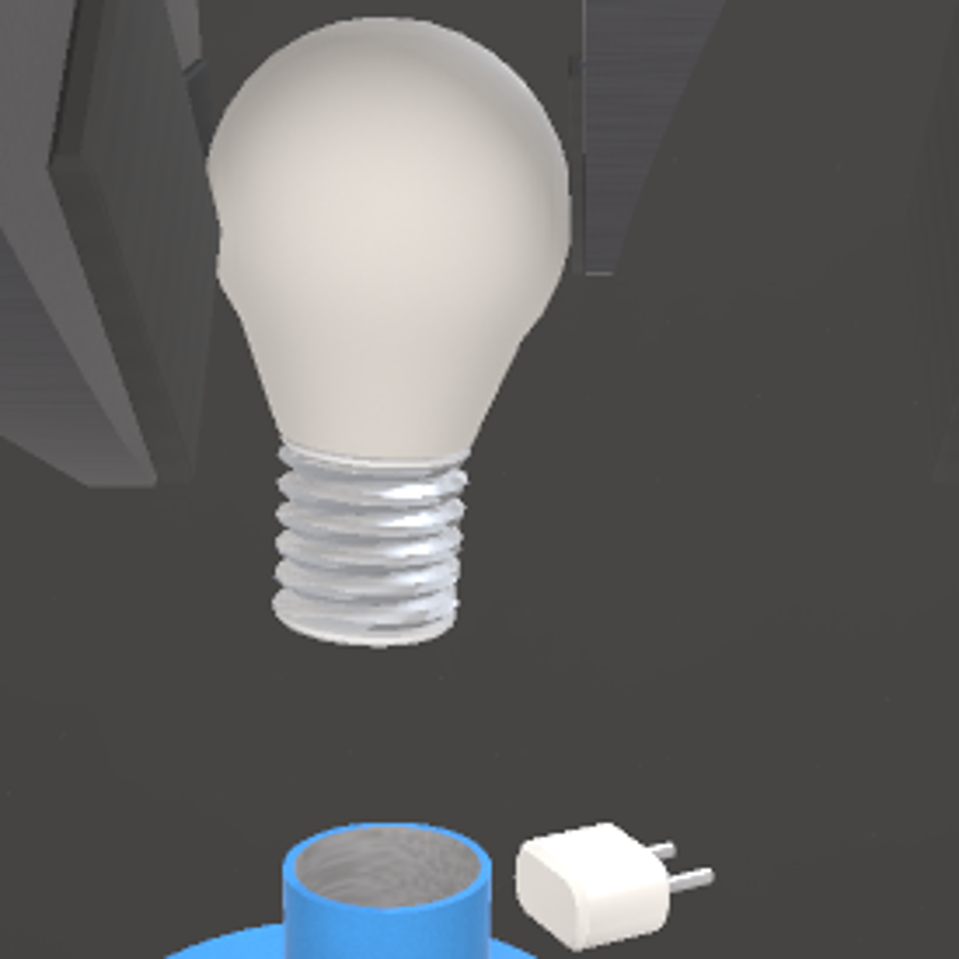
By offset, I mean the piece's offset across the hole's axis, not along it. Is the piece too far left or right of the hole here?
left

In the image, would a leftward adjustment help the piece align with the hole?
No

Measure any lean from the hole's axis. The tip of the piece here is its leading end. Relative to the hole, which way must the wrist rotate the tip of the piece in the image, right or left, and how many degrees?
Right, 3 degrees

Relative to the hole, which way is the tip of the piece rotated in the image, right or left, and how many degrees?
Left, 3 degrees
